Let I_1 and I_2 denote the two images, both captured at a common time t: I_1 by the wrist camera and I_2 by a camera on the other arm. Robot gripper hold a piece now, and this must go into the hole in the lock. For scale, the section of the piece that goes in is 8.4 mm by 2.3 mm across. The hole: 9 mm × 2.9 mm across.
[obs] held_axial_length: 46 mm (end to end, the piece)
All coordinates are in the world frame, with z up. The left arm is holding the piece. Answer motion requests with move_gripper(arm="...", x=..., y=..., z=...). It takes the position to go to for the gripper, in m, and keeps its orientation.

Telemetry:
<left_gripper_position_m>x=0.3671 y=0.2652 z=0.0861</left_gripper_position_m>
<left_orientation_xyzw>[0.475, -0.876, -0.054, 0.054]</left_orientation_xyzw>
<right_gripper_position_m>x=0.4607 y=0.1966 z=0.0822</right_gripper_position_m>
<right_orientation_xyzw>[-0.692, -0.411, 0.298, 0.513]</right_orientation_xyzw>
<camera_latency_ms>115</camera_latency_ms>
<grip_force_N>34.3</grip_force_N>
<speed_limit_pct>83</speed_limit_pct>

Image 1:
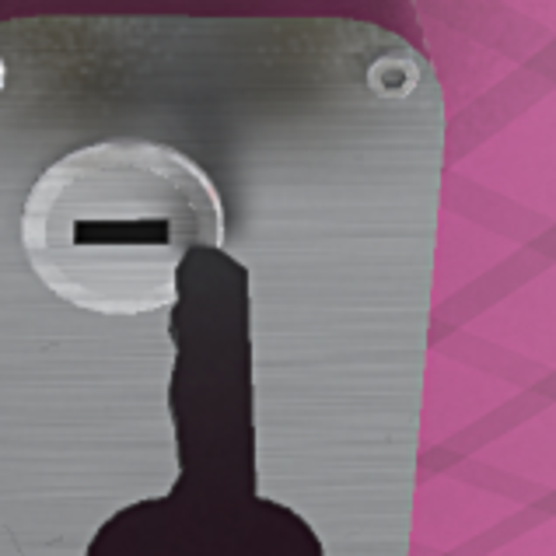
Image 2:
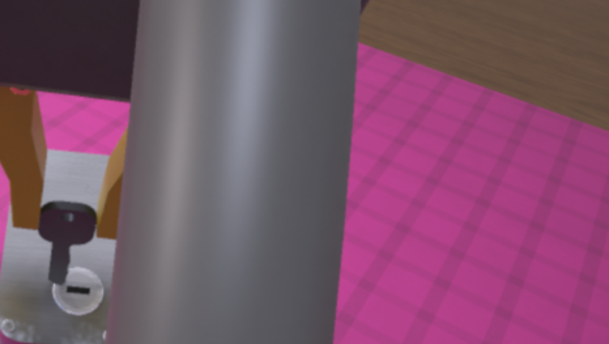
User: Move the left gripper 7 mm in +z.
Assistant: move_gripper(arm="left", x=0.3671, y=0.2652, z=0.0931)
